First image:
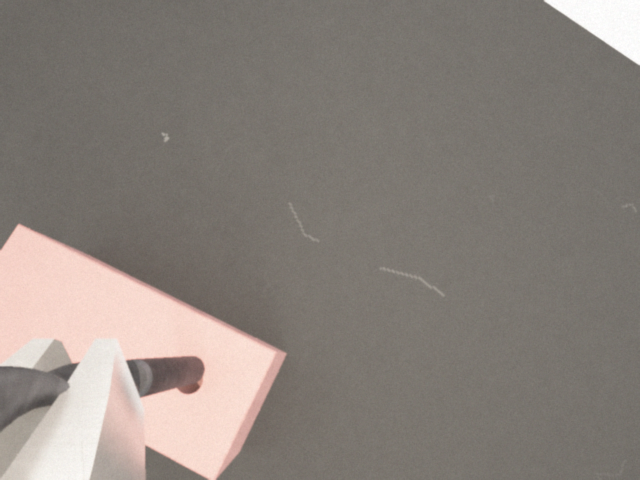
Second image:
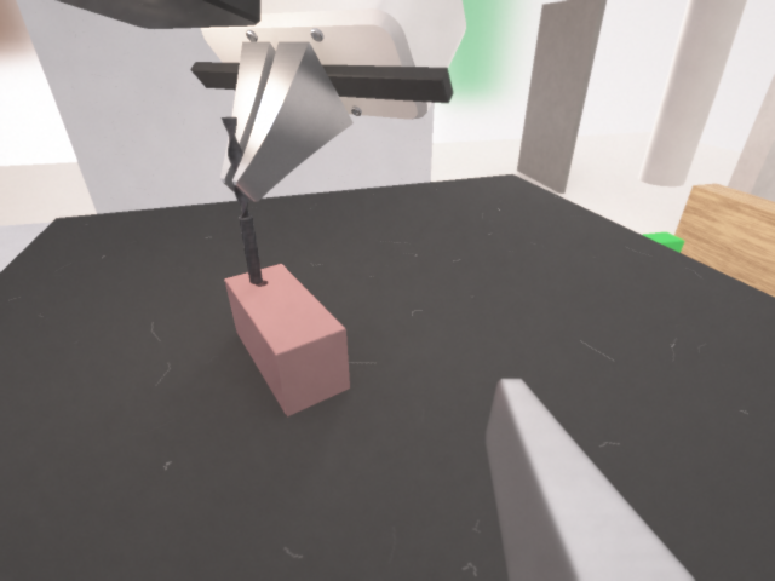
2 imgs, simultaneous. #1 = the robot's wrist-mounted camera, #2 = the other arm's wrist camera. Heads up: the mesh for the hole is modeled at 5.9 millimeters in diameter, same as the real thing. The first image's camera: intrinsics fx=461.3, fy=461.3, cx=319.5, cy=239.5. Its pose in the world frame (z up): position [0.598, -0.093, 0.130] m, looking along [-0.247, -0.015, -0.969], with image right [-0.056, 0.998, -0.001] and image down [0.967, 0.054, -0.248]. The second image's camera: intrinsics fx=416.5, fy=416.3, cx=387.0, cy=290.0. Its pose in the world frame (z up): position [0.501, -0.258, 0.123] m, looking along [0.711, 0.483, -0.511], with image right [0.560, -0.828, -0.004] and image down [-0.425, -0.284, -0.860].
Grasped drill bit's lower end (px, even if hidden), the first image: (191, 369)
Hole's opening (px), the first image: (188, 379)
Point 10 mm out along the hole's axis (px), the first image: (174, 381)
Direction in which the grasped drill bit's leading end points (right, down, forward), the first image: [0.01, 0.23, 0.97]
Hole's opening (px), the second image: (261, 283)
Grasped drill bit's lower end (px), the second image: (256, 282)
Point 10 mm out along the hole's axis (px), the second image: (258, 263)
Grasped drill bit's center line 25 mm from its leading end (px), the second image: (247, 229)
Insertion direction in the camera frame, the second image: [0.00, 0.86, 0.51]
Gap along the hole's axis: 0.14 cm
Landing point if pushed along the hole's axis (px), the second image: (256, 284)
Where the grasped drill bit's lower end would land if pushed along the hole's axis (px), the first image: (193, 369)

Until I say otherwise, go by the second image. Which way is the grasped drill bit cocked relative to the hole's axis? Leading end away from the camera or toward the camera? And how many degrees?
0°

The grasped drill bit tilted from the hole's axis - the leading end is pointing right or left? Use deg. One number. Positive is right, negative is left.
-1

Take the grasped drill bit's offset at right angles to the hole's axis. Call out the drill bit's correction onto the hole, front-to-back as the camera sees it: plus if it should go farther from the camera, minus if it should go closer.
+0.6 mm

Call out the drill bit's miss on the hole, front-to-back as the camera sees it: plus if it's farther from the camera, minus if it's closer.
-0.6 mm

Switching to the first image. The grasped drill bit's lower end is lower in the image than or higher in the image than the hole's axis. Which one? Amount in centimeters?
0.19 cm higher
